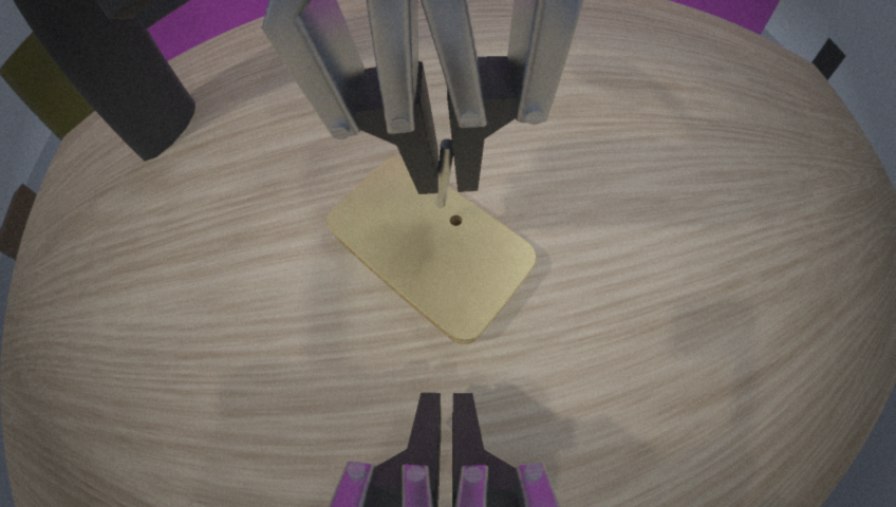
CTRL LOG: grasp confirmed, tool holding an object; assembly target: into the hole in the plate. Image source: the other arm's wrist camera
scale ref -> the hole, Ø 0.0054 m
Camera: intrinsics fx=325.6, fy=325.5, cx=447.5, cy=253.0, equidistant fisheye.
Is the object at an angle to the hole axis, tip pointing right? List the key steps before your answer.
Tip at (440, 206)
30 mm back along its center line: (445, 158)
If it were straight, that would be at (436, 157)
The difference has a component of 9.6 px right
At about 3.16 px/mm, that's 9.6 / 3.16 = 3.0 mm
Its top leans asin(3.0 / 30) = 6° that way, so its tip points left
Answer: No

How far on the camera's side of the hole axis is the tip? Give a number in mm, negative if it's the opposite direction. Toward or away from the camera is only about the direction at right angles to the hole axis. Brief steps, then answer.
Tip at (440, 206), hole at (456, 220)
Gap along the axis ≈ 9.3 mm
Pushed straight in, it lands at (441, 217)
Its miss has a component of 3.3 px farther from the camera
Scale that way ≈ 2.09 px/mm
Offset = 3.3 / 2.09 = 1.6 mm
Answer: -1.6

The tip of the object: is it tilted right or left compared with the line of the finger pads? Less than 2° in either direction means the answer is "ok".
Left
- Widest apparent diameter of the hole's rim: 13 px
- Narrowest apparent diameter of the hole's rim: 11 px
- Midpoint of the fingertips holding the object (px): (447, 169)
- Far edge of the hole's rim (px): (455, 214)
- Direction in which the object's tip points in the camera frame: [-0.08, 0.38, 0.92]
